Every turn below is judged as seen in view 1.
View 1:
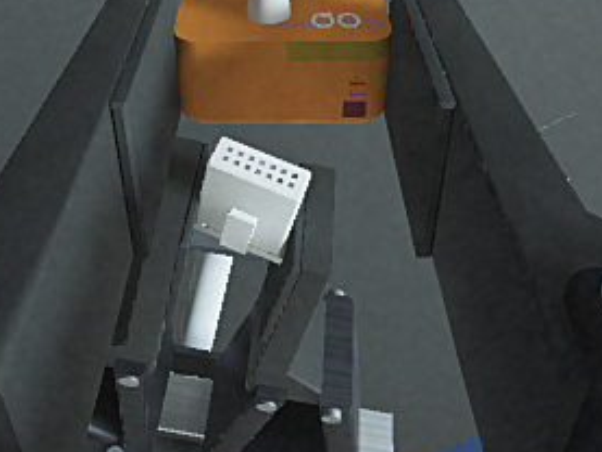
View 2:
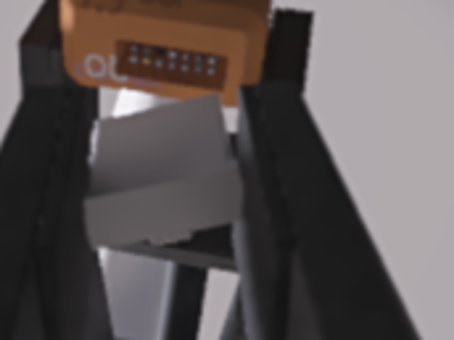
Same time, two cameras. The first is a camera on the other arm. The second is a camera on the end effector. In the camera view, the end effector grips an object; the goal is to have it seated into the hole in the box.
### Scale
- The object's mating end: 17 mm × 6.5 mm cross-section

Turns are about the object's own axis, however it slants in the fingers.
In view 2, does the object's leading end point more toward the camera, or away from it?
Away
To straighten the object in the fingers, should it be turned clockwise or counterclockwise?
Counterclockwise
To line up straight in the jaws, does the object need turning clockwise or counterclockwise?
Counterclockwise
